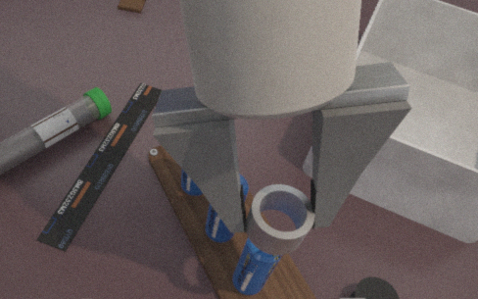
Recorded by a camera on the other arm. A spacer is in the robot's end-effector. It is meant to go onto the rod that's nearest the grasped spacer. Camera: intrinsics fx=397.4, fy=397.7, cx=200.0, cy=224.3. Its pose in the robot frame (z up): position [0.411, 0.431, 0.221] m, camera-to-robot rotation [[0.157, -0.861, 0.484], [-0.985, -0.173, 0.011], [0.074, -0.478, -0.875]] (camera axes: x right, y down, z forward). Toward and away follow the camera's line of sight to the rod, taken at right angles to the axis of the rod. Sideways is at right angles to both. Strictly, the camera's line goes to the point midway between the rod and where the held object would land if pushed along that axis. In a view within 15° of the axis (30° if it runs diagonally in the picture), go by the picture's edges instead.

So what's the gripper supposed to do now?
It's lined up and straight, so guide it straight on.
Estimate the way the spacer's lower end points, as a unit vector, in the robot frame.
[-0.01, 0.00, -1.00]
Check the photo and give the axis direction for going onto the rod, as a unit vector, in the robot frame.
[0.00, 0.00, -1.00]
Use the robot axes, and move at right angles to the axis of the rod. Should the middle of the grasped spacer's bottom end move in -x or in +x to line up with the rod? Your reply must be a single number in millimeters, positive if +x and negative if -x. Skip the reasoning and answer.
-0.1
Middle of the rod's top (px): [266, 243]
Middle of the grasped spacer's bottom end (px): [274, 228]
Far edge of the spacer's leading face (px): [285, 207]
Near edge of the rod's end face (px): [260, 255]
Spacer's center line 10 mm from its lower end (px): [279, 218]
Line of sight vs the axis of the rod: 29°
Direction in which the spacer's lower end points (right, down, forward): [-0.08, 0.48, 0.87]
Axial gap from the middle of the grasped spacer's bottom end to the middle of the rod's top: 16.8 mm
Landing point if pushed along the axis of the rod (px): [267, 243]
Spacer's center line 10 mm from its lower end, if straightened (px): [279, 219]
